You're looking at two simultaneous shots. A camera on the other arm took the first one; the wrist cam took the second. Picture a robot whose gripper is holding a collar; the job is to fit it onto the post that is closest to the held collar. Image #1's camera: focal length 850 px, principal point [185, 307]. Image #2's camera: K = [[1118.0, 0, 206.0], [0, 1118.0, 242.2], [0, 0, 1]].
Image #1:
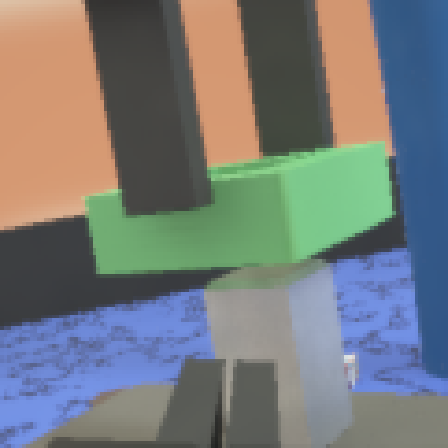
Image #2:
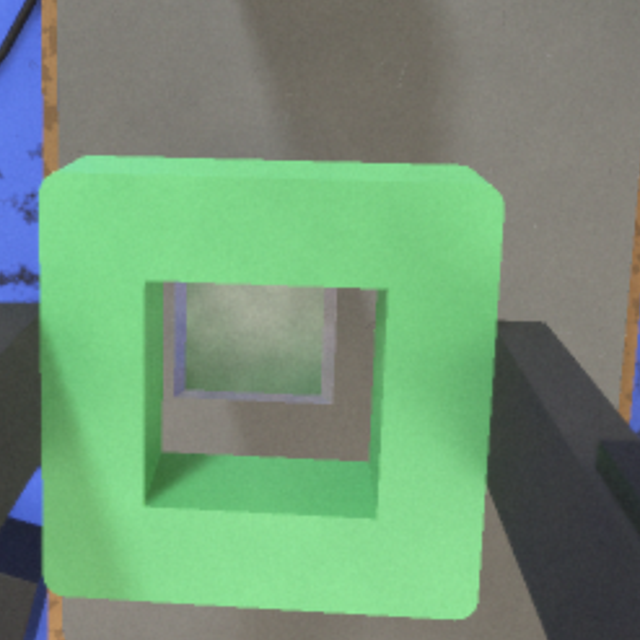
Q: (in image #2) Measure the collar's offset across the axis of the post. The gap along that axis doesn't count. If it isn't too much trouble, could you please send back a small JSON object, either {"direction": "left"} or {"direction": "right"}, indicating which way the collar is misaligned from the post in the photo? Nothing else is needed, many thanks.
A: {"direction": "right"}

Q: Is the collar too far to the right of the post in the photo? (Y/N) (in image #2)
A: Y

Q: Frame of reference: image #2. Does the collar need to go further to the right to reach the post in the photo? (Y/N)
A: N

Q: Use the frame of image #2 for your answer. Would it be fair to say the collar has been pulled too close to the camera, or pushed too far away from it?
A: pushed

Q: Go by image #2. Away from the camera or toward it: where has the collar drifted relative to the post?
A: Away from it
